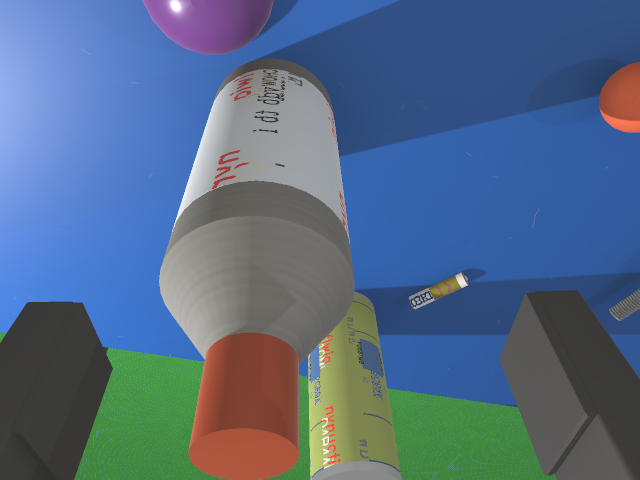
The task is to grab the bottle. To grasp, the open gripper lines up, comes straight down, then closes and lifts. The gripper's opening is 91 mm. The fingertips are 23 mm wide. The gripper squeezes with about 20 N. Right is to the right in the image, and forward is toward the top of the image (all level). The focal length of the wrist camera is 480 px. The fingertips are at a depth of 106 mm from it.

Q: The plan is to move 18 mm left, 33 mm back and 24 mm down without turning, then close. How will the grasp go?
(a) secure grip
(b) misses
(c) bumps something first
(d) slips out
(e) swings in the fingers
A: a

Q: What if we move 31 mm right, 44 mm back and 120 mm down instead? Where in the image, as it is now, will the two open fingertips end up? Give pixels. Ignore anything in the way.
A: [273, 190] and [465, 188]

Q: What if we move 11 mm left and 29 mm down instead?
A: [92, 251] and [435, 244]
